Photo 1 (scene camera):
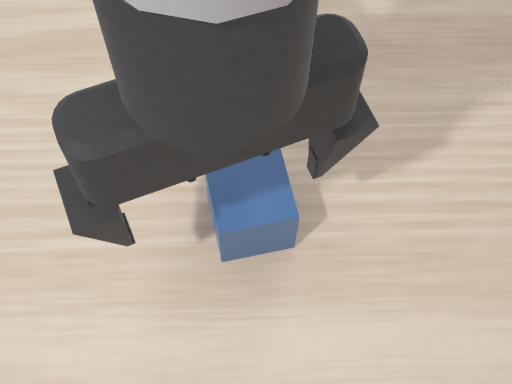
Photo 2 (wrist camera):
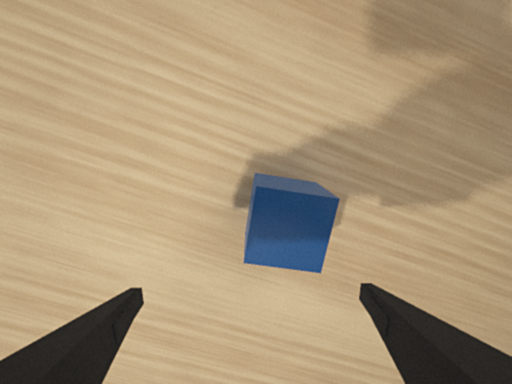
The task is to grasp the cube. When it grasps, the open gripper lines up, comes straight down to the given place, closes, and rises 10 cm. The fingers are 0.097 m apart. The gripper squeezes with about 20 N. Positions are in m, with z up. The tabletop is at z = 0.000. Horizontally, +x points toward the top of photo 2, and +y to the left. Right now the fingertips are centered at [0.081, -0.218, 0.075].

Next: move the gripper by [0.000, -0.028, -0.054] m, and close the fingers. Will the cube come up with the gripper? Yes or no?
Yes

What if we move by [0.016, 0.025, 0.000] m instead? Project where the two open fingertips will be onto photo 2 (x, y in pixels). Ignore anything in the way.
[79, 262] and [306, 259]

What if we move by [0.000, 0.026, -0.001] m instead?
[86, 294] and [302, 289]

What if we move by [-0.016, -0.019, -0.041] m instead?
[205, 273] and [356, 270]

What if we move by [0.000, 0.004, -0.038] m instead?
[165, 253] and [325, 250]
